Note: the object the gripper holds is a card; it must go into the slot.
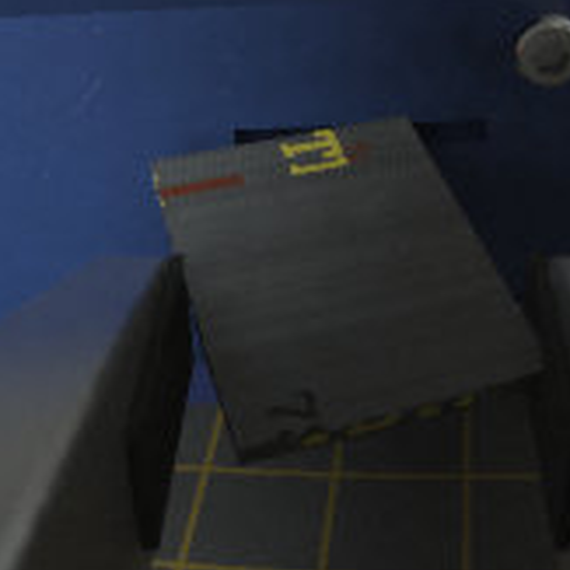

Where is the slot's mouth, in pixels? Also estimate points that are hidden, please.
[362, 136]

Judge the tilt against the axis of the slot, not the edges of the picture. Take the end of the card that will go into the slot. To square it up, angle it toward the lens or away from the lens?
Away from the lens

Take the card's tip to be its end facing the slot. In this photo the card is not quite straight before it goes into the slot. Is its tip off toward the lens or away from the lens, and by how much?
Toward the lens, 11°

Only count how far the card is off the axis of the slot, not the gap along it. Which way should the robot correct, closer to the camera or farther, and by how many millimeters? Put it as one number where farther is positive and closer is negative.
+0.7 mm

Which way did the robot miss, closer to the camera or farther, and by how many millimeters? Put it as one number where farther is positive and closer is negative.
-0.7 mm

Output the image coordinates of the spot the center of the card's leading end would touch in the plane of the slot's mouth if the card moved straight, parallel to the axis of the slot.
[283, 124]

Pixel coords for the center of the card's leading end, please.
[280, 145]

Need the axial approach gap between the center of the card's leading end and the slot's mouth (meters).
0.0040 m

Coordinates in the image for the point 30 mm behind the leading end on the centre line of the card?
[392, 398]

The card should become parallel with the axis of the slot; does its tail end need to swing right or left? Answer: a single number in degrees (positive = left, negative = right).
19
